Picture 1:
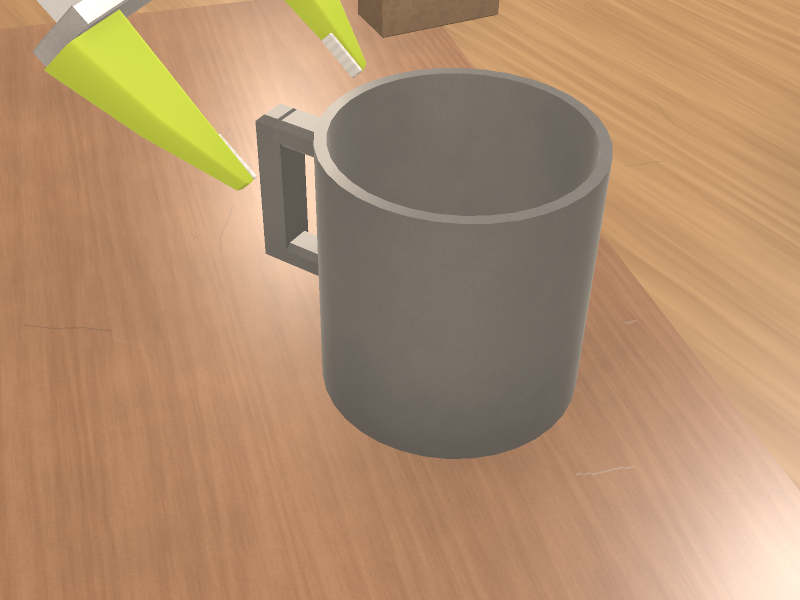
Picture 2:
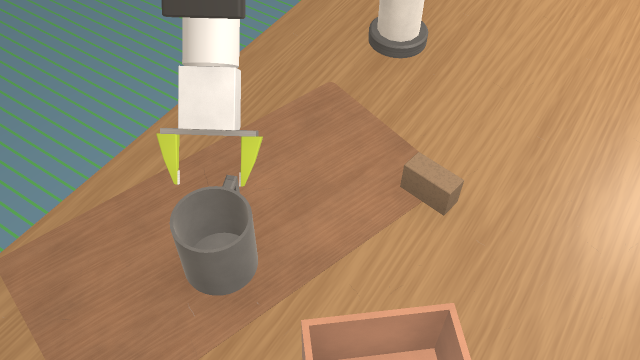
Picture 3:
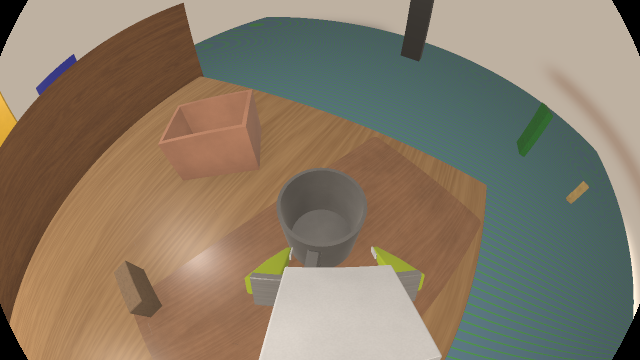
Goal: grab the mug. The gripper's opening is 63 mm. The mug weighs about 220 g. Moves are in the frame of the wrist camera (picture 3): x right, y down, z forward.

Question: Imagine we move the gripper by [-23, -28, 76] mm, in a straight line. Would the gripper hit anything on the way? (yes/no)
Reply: yes

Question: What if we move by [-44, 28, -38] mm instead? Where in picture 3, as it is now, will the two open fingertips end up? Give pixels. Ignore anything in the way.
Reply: [227, 297] and [316, 304]

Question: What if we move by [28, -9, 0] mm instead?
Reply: [327, 239] and [402, 236]

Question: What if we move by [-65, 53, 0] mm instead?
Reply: [226, 297] and [292, 304]

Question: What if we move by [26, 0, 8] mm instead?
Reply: [325, 246] and [397, 244]
